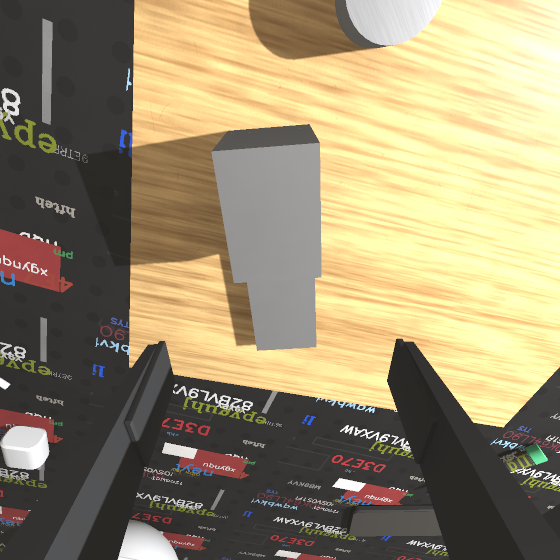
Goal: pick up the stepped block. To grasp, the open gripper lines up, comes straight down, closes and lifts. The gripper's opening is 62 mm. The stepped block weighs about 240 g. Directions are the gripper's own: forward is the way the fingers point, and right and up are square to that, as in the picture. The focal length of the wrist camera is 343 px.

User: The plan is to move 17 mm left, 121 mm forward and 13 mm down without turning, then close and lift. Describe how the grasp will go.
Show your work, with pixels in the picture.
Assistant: Open fingertips: [199, 232] and [302, 230]
Their height above the table: 31 mm
Way in: a finger hits the stepped block at [306, 239].
Answer: A finger hits the stepped block on the way in.

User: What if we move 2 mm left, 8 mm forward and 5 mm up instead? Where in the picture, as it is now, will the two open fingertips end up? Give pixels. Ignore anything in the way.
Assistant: [169, 331] and [380, 328]

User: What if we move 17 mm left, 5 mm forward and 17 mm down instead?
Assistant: [132, 391] and [325, 389]

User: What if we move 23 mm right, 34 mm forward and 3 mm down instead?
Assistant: [259, 300] and [427, 298]

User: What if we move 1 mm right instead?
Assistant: [174, 362] and [394, 359]
